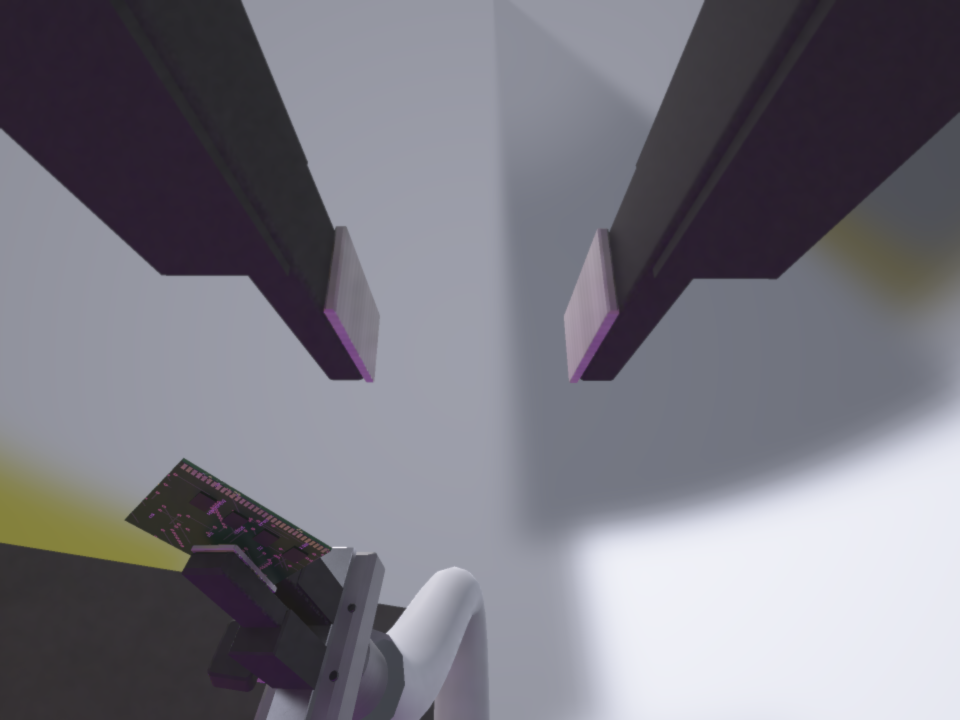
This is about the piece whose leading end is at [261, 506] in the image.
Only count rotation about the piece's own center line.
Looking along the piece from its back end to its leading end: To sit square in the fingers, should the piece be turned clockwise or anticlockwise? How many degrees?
5° clockwise
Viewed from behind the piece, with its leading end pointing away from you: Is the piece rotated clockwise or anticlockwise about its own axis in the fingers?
anticlockwise
